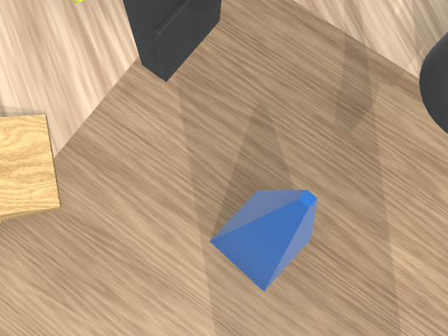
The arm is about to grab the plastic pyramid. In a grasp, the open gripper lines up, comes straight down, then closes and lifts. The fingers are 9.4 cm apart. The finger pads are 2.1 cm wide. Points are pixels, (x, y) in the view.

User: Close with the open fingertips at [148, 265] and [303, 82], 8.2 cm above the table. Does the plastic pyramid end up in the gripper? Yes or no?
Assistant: No
